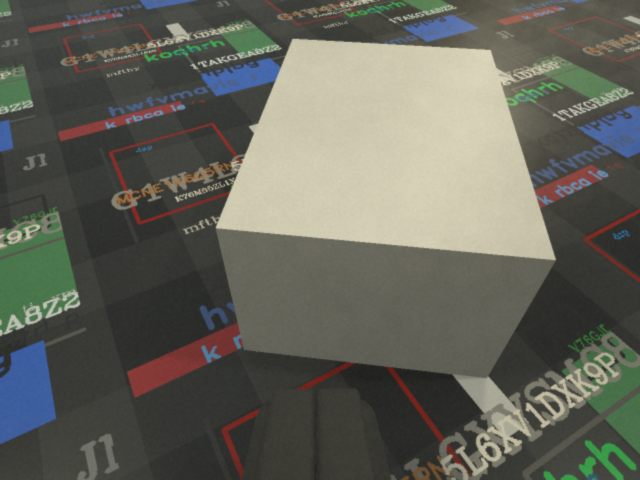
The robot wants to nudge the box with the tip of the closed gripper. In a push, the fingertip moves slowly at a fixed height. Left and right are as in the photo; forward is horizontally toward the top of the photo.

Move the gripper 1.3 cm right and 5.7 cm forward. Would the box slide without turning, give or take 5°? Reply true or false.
true

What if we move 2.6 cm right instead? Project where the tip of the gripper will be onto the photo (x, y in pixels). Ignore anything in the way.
(437, 442)

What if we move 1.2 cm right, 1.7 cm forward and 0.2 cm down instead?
(366, 373)
